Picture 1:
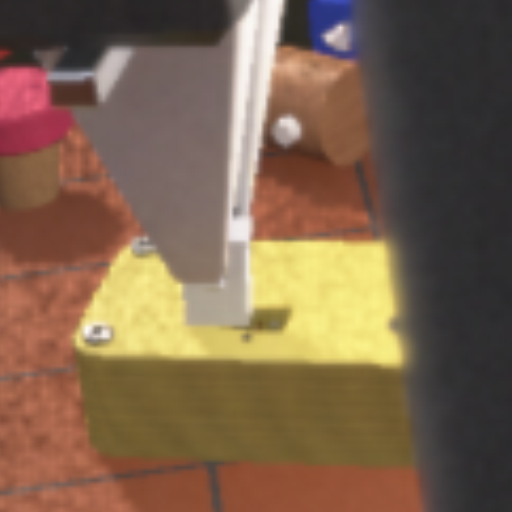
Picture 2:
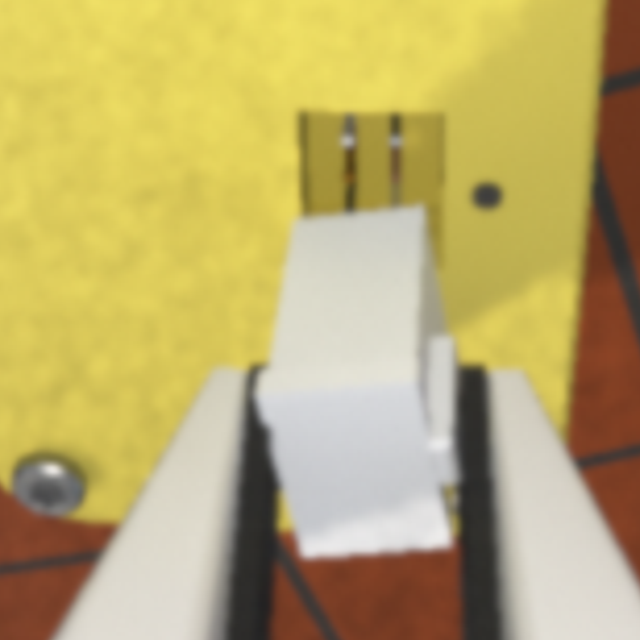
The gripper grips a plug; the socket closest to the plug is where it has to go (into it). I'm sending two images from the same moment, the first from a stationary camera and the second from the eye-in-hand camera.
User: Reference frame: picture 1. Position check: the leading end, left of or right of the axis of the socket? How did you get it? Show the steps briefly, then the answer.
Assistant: Leading end at (219, 315), socket at (256, 318)
Gap along the axis ≈ 0.5 mm
Pushed straight in, it lands at (219, 317)
Its miss has a component of 36.7 px left
Scale that way ≈ 5.34 px/mm
Offset = 36.7 / 5.34 = 6.9 mm
So: left

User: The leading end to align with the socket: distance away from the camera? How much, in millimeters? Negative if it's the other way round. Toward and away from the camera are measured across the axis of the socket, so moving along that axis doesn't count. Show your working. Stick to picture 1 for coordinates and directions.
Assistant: Picture 1: leading end at (219, 315), socket at (256, 318)
Picture 2: leading end at (374, 282), socket at (371, 193)
Let g be the gap along the axis, d the offset away from picture 1's camera, and s the offset to the right in picture 1
s ≈ -6.9 mm
In picture 1 it looks 1.4 mm out along the axis: 0.86 g + 0.5 d = 1.4
In picture 2 it looks 0.5 mm across the axis (right is positive): -0.94 d - 0.34 s = 0.5
Solving: g = 0.5 mm, d = 2.0 mm
So: -2.0

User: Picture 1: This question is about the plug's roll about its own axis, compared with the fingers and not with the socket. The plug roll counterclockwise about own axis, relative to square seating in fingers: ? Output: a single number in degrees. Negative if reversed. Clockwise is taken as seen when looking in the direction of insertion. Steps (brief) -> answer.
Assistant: Across its leading end, its midline runs from (187, 316) to (251, 315)
Square in the fingers, that would run from (188, 313) to (250, 317)
So it's rolled about 9° counterclockwise
So: 9

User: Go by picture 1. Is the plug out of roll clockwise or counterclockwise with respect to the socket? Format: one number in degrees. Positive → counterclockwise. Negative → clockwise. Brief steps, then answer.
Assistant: Across its leading end, its midline runs from (187, 316) to (251, 315)
Matched to the socket, that would run from (188, 313) to (250, 317)
So it's rolled about 9° counterclockwise
So: 9

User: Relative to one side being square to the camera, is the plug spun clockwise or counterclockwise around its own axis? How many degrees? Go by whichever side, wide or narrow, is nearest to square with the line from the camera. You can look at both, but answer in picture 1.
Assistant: Can't tell exactly from this view: somewhere between 30° clockwise and 1° counterclockwise. I'd look again from closer, or from another side.

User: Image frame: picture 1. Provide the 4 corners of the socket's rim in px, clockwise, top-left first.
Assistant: (229, 305), (294, 306), (284, 332), (217, 330)

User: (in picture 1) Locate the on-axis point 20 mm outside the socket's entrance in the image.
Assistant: (244, 224)

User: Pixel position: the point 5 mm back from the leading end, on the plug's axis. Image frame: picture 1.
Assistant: (217, 292)

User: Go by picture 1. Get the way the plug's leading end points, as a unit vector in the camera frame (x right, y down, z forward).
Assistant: [0.03, 0.87, 0.50]

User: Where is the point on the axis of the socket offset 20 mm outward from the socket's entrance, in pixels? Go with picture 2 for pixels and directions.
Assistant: (360, 414)

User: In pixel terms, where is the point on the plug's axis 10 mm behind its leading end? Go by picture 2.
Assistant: (365, 381)

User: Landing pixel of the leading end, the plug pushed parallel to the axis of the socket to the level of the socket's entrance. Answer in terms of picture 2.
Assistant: (374, 278)
